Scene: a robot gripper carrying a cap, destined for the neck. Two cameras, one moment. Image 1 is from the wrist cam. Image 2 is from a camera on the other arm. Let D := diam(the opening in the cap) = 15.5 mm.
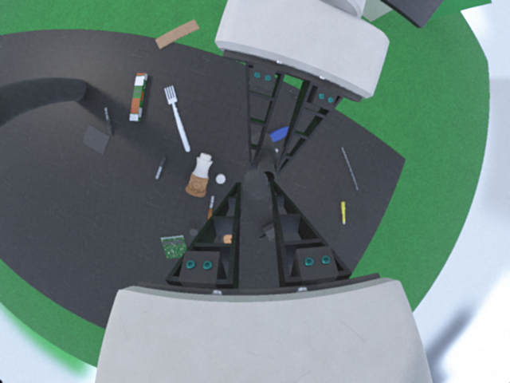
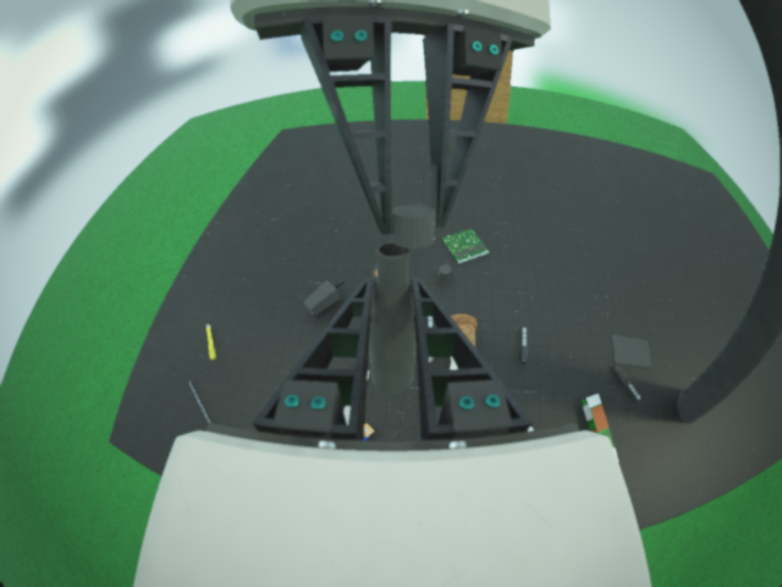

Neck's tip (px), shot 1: (267, 177)
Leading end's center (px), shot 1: (255, 180)
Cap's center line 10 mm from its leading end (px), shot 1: (255, 187)
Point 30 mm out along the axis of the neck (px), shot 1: (270, 198)
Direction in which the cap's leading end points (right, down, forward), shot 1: [-0.01, -0.58, 0.82]
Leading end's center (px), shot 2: (413, 239)
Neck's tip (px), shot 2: (392, 249)
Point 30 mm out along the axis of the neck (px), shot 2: (392, 186)
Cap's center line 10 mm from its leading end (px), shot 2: (413, 219)
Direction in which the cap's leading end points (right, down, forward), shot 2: [0.02, 0.86, 0.51]
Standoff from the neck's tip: 4 mm
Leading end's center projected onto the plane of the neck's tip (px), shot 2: (412, 246)
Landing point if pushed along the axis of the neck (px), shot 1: (255, 177)
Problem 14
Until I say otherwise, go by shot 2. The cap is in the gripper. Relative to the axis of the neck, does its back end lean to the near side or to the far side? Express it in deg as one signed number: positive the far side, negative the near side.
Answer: 5
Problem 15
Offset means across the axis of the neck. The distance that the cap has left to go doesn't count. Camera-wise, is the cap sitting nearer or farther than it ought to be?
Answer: farther
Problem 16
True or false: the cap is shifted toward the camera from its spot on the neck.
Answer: False
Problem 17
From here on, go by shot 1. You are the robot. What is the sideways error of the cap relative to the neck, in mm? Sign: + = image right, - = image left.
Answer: -10 mm
